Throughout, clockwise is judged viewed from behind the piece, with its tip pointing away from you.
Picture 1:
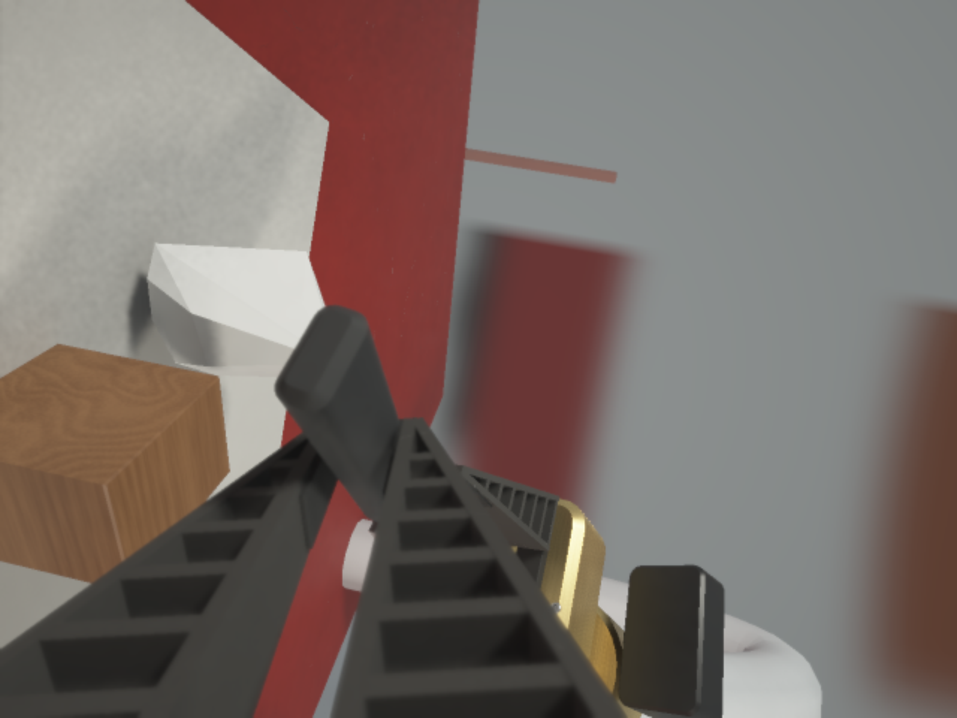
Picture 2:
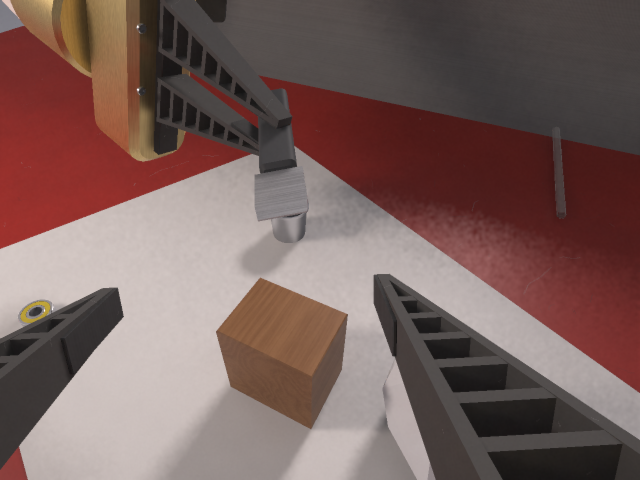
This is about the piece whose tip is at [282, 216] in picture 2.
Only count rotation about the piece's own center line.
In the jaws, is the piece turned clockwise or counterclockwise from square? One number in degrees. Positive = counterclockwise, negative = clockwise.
-24
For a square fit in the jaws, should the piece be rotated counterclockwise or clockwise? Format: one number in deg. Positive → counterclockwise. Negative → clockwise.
24
